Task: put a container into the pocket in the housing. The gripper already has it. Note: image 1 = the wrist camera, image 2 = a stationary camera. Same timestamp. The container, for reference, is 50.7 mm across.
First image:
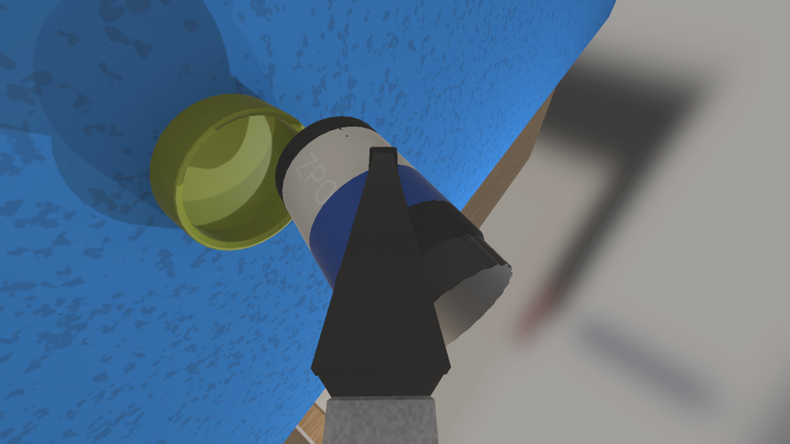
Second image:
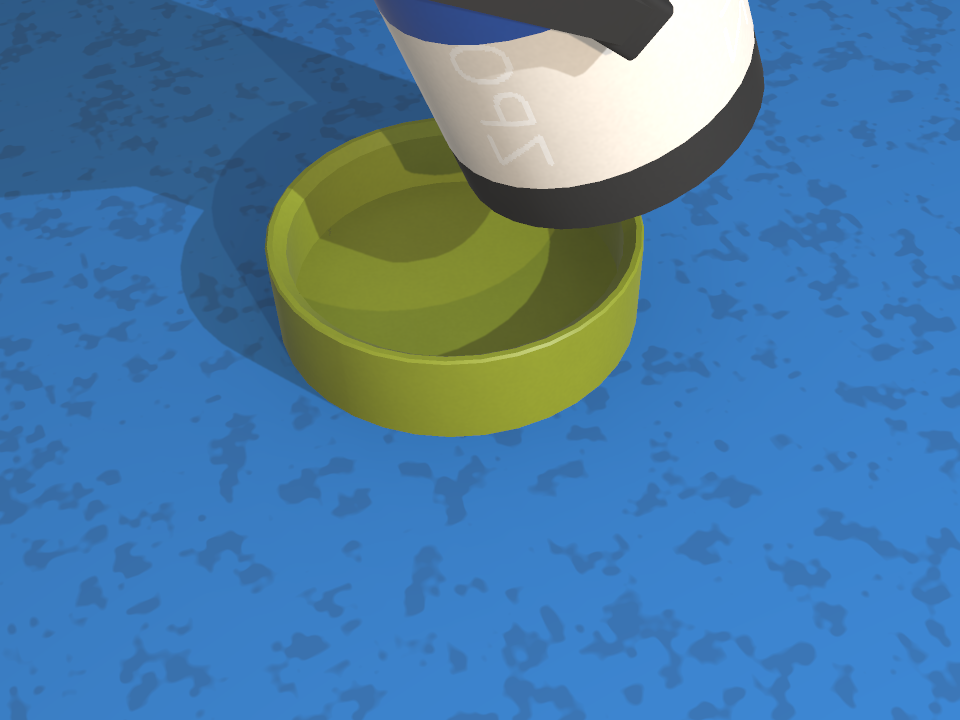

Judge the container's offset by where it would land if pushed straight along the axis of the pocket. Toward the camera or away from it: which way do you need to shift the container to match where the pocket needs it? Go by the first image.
Toward

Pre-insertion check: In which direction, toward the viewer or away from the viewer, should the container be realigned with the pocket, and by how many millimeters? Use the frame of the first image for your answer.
Toward the viewer, 14.2 mm

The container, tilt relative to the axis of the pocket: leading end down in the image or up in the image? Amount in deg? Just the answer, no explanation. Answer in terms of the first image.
16 degrees up

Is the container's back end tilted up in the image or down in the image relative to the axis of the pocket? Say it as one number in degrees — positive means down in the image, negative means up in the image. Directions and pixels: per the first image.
16

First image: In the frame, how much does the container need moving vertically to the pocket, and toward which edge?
23.0 mm, toward the bottom edge

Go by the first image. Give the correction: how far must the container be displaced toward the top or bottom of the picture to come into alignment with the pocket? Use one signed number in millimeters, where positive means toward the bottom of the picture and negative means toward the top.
+23.0 mm

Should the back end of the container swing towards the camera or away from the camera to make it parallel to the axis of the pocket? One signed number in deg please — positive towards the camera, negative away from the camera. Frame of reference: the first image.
-11
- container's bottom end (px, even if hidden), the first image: (331, 168)
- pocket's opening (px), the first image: (258, 185)
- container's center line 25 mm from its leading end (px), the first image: (357, 201)
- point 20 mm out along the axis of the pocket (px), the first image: (289, 206)
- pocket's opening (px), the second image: (454, 225)
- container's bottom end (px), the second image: (610, 121)
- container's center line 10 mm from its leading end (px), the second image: (593, 75)
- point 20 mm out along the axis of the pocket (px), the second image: (449, 127)
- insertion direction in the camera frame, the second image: [0.02, 0.69, 0.73]
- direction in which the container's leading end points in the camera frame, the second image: [0.35, 0.59, 0.73]
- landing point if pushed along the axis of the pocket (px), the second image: (605, 197)
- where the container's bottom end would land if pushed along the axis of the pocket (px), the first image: (307, 154)
